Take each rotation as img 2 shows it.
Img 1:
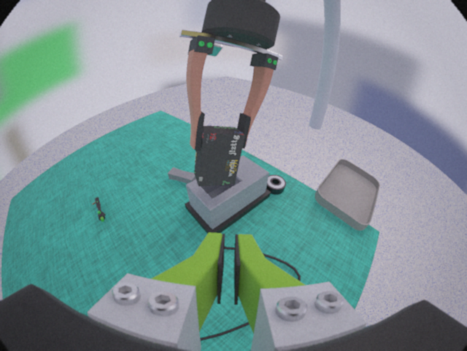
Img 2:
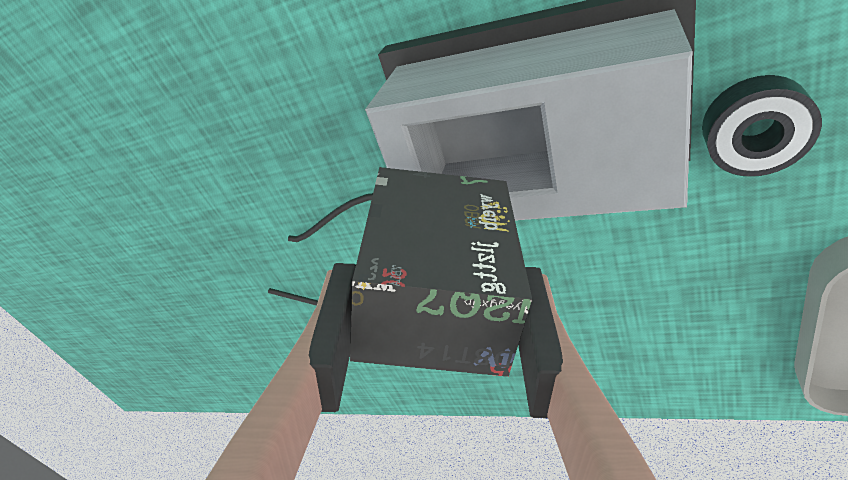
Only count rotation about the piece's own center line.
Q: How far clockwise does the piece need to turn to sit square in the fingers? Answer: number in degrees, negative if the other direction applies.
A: -6
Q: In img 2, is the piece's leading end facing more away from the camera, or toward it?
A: away
